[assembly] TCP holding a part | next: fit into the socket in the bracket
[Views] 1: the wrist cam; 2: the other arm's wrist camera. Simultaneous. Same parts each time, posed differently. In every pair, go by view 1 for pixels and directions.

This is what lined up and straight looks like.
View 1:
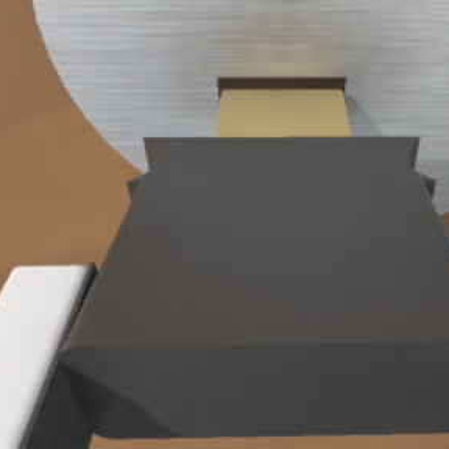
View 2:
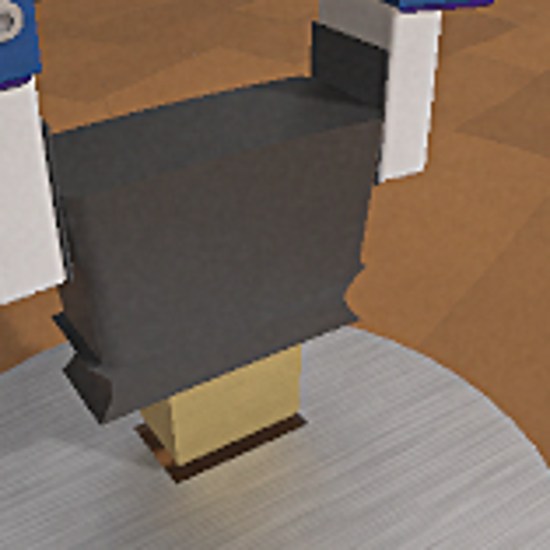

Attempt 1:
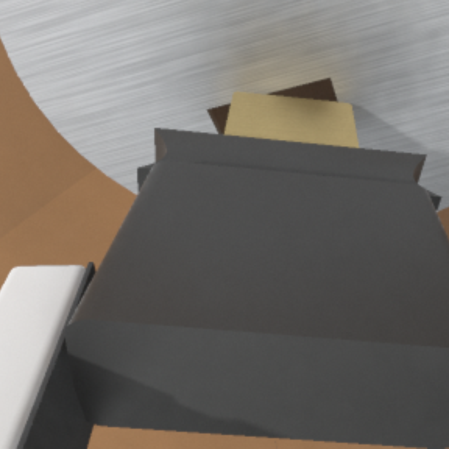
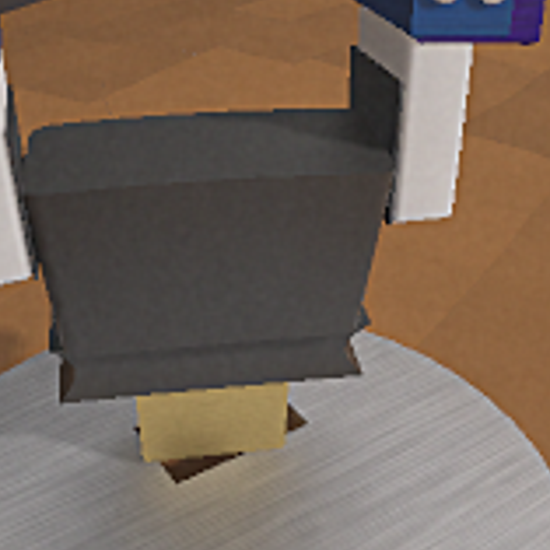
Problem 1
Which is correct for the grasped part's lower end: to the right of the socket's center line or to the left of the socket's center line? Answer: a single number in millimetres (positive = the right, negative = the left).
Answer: 3

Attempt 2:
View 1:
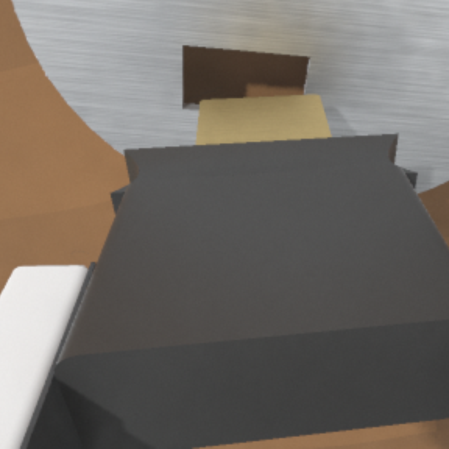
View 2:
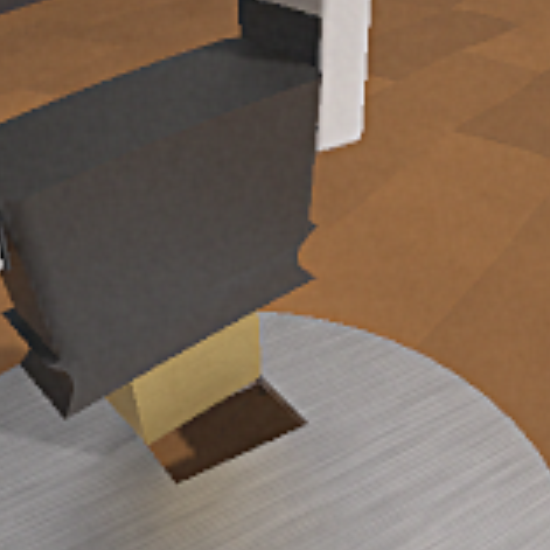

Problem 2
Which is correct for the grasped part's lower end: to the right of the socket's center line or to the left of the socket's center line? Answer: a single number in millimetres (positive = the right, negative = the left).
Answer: 5

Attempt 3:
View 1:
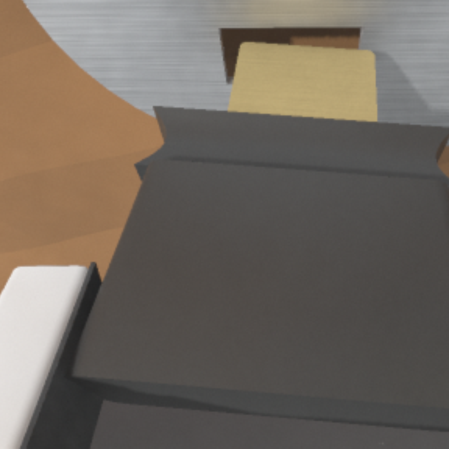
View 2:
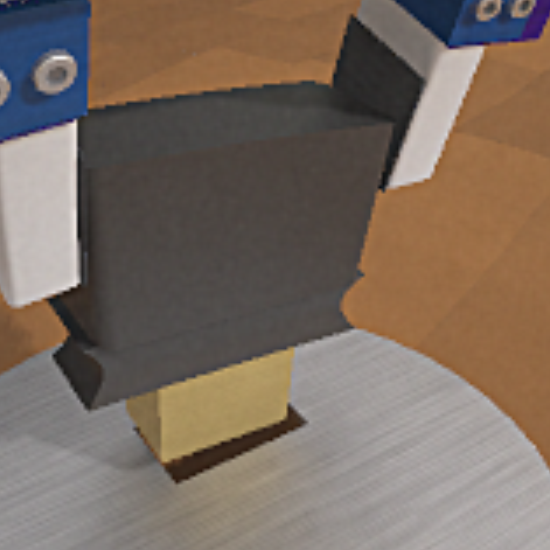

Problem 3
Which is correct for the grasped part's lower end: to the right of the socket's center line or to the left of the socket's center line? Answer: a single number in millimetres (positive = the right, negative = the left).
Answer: 3

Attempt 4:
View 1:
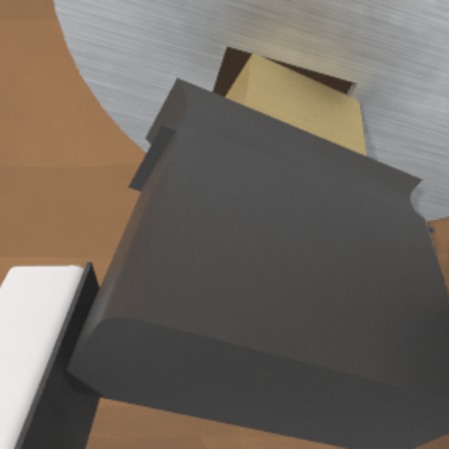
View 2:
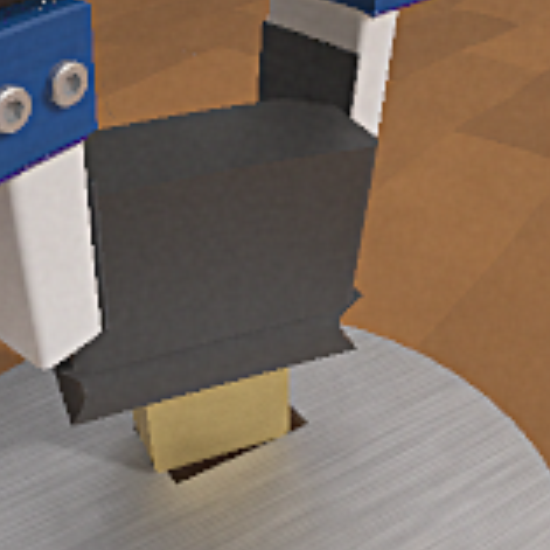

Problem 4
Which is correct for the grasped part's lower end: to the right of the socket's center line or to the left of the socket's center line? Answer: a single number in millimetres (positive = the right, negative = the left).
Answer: 2

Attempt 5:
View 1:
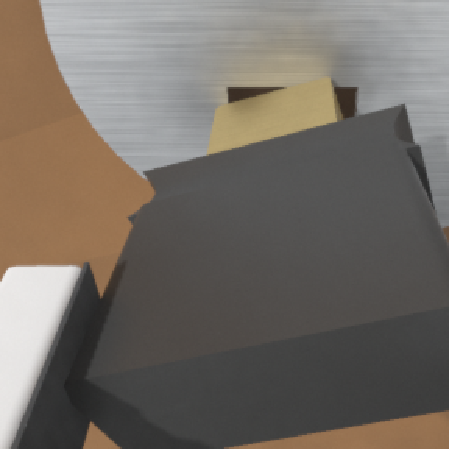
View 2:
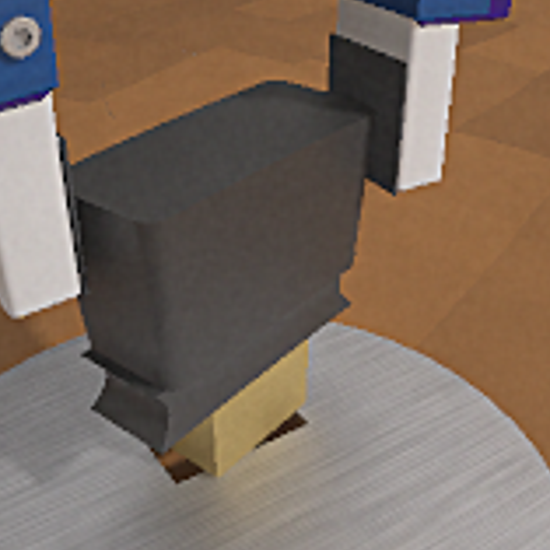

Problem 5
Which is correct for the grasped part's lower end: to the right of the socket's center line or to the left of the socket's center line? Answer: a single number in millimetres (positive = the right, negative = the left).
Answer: -3
